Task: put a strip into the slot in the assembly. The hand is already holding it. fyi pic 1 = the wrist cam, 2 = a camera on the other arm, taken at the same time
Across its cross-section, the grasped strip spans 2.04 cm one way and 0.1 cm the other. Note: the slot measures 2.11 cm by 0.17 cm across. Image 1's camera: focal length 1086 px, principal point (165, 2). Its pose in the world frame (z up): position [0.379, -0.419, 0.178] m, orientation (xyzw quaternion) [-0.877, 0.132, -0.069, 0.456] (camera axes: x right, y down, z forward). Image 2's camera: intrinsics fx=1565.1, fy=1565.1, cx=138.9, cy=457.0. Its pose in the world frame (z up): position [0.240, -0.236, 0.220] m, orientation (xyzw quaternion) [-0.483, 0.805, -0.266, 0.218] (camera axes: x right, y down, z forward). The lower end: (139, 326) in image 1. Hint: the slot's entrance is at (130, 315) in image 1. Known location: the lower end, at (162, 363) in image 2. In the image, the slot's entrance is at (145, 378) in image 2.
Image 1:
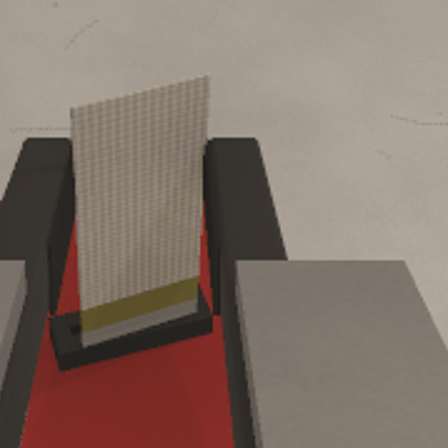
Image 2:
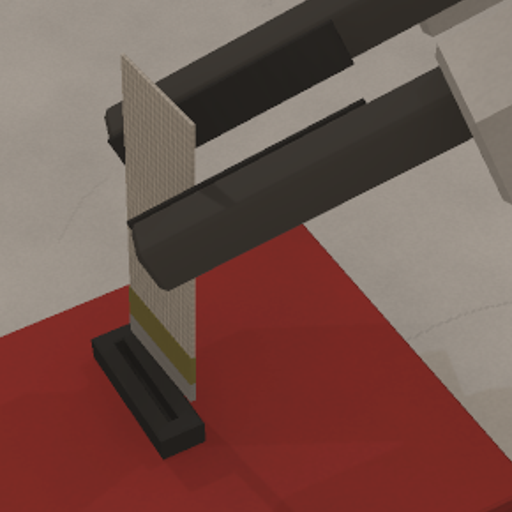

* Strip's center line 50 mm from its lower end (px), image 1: (141, 119)
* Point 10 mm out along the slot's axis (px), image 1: (129, 276)
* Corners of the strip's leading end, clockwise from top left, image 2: (130, 329), (135, 327), (195, 399), (190, 402)
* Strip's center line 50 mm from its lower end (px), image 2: (157, 120)
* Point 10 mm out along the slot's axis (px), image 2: (140, 337)
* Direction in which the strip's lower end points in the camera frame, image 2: [0.02, 0.67, 0.75]
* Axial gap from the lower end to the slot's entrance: 1.0 mm
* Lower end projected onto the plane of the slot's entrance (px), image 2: (162, 367)
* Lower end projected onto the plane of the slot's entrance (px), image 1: (139, 330)
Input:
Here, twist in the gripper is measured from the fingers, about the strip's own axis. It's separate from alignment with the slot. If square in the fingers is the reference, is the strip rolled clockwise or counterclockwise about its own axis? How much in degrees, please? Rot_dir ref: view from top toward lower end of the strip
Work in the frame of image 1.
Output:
Counterclockwise, 21 deg
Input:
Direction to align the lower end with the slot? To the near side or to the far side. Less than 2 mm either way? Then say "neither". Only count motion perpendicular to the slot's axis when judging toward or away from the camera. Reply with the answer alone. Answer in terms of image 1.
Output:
Far side
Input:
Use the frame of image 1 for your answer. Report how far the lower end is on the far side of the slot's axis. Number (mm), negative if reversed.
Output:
-3.3
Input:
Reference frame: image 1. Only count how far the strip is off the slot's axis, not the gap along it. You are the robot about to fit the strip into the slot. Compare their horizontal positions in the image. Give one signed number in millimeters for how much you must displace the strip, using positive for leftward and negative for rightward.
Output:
+1.6 mm
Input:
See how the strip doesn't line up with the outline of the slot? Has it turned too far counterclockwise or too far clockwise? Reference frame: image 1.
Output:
counterclockwise
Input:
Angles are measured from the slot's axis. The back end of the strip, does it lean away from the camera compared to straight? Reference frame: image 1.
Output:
No
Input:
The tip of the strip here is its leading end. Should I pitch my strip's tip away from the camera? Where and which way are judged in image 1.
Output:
No.
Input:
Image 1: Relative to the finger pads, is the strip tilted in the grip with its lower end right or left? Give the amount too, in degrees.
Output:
Left, 1 deg
